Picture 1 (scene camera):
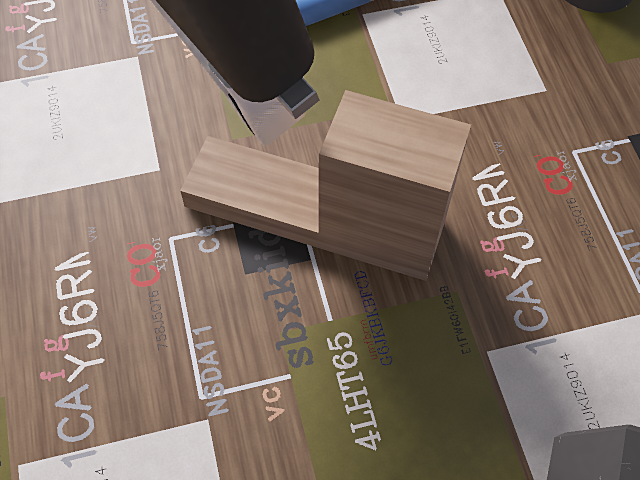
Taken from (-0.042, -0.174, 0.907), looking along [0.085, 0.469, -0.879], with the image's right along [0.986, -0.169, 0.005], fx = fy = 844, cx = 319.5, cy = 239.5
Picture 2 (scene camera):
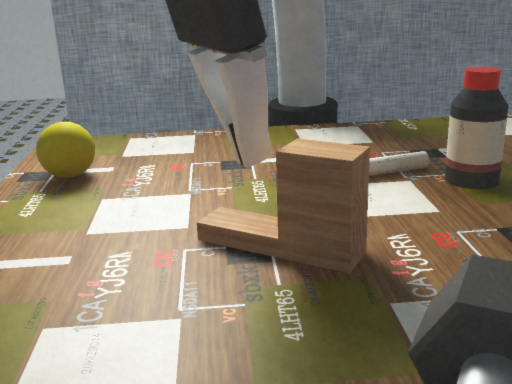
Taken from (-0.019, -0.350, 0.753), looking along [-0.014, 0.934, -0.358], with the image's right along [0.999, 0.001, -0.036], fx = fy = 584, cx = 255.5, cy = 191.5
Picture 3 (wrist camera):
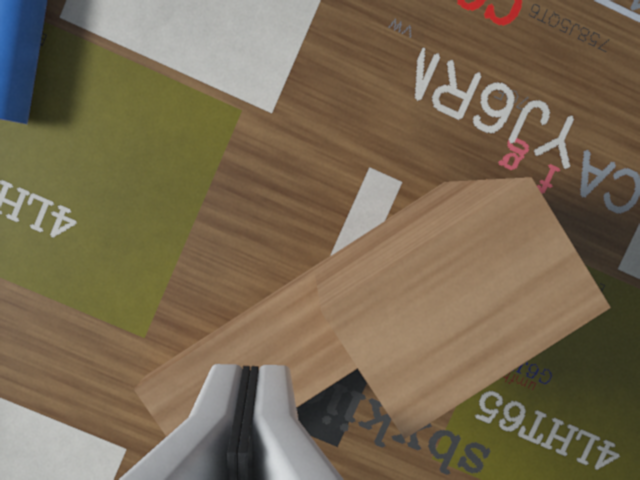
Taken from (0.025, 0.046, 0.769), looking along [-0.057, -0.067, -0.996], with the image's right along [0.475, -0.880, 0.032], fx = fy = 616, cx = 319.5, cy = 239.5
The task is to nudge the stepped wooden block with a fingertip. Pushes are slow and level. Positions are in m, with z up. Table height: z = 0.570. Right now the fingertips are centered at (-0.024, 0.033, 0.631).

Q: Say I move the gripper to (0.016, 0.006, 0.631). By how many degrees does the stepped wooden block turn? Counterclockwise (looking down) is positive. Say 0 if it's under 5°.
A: 0

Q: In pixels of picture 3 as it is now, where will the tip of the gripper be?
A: (437, 309)

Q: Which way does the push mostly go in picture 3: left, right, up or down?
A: right

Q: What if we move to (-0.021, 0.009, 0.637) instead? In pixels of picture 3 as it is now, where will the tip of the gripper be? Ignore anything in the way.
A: (352, 453)

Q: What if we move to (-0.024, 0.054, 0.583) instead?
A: (203, 319)

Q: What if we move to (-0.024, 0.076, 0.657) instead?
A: (32, 348)

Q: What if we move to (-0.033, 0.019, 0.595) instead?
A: (288, 409)

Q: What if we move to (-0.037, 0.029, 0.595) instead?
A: (250, 406)
